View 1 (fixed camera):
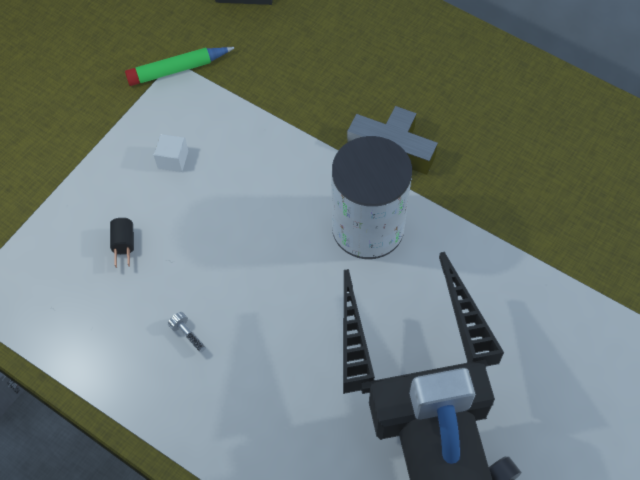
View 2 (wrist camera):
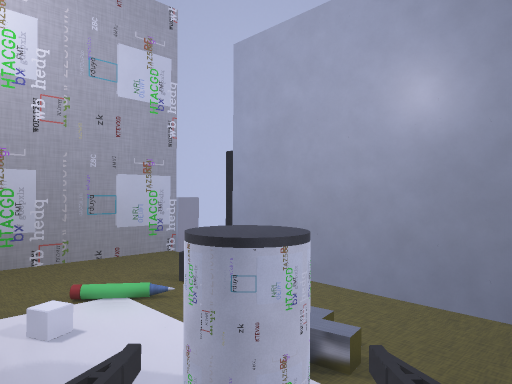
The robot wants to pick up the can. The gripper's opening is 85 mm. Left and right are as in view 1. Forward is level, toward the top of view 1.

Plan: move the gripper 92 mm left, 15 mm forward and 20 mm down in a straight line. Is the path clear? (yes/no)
yes
